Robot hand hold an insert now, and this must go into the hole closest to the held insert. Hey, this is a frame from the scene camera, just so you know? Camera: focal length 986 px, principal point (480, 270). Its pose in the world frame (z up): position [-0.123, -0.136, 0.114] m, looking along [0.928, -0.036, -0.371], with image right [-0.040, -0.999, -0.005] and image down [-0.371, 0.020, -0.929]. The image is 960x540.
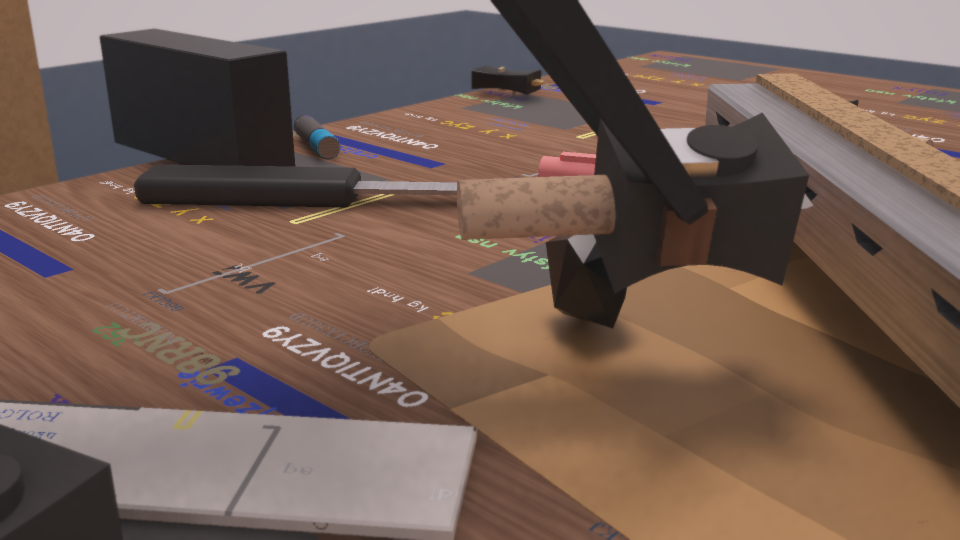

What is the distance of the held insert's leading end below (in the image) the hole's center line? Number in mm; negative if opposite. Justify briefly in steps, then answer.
Leading end at (804, 196), hole at (865, 242)
Gap along the axis ≈ 15.6 mm
Pushed straight in, it lands at (870, 195)
Its miss has a component of 47.1 px up in the image
Scale that way ≈ 4.28 px/mm
Offset = 47.1 / 4.28 = 11.0 mm
=> -11.0
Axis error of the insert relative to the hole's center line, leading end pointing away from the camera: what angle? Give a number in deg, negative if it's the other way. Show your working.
If it were straight, the insert would be seen about 69° from end-on
It's seen about 66° from end-on
Its rear end leans 69 - 66 = 3° towards the camera, so its leading end points away from the camera
=> 3
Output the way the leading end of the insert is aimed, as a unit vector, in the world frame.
[0.06, -1.00, 0.00]
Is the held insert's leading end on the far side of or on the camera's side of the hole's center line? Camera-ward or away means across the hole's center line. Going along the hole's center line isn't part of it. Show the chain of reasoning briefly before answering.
Leading end at (804, 196), hole at (865, 242)
Gap along the axis ≈ 15.6 mm
Pushed straight in, it lands at (870, 195)
Its miss has a component of 4.9 px towards the camera
Scale that way ≈ 1.87 px/mm
Offset = 4.9 / 1.87 = 2.6 mm
=> Camera's side
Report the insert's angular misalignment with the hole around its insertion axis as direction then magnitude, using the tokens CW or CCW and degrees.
CW 14
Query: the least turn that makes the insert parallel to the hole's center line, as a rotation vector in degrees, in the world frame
[0, 0, -3]
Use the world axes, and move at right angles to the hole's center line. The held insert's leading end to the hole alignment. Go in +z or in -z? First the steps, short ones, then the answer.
Move down in the image ≈ 11.0 mm, along [-0.33, 0.00, -0.94]
Move away from the camera ≈ 2.6 mm, along [0.94, 0.01, -0.33]
z: 11.0 × -0.94 + 2.6 × -0.33 = -11.2 mm
=> -z
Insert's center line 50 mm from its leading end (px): (591, 204)
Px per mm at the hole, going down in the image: 4.2
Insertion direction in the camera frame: [1.00, -0.02, 0.04]
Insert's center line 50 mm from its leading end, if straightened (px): (589, 200)
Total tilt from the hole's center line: 3°
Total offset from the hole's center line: 11.3 mm
